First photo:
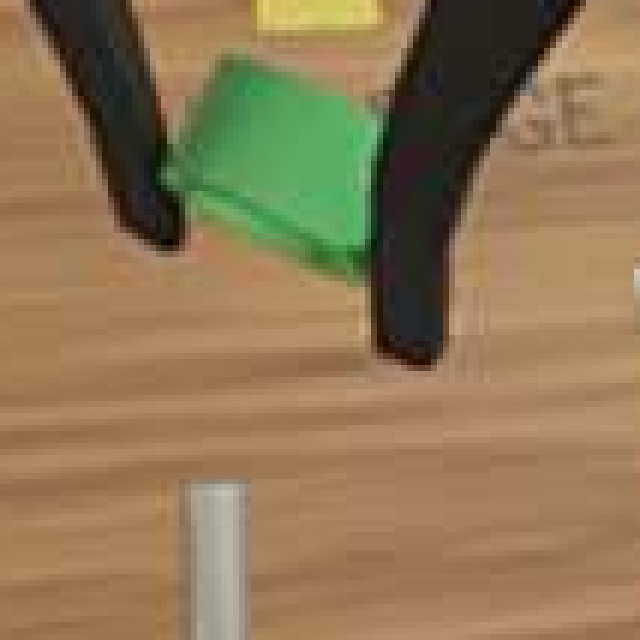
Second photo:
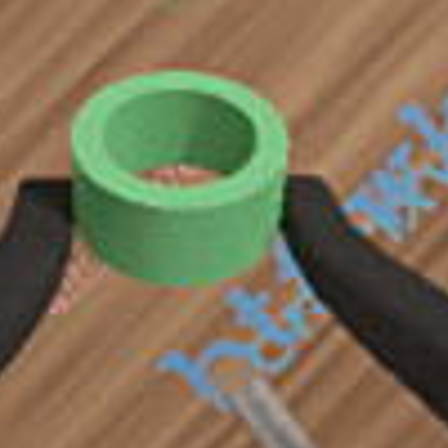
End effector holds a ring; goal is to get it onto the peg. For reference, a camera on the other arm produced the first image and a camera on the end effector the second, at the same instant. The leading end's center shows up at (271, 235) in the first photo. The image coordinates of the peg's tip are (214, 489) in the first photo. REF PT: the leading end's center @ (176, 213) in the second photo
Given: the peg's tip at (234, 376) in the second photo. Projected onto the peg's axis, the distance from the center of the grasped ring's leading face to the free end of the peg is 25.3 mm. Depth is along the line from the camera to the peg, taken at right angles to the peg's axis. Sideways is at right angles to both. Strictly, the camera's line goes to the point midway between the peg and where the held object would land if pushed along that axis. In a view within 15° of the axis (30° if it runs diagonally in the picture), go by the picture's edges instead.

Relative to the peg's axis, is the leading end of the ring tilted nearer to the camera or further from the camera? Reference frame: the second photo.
Further
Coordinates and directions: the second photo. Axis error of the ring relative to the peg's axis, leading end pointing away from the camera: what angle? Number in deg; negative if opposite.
13
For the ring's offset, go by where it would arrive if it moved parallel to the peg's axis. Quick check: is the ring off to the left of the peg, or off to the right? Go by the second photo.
It's off to the right.
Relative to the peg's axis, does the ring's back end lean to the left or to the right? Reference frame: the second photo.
Right
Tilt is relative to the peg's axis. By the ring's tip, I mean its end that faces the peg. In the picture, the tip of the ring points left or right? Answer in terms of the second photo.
left
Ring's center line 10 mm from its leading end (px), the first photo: (316, 140)
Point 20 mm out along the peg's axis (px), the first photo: (212, 282)
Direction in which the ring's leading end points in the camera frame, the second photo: [-0.03, 0.78, 0.63]
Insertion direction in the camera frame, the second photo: [0.46, 0.70, 0.55]
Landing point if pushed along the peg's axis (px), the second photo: (264, 339)
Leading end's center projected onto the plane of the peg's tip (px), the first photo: (274, 492)
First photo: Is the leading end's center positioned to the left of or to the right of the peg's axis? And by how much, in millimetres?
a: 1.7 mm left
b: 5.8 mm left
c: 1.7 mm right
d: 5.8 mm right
d
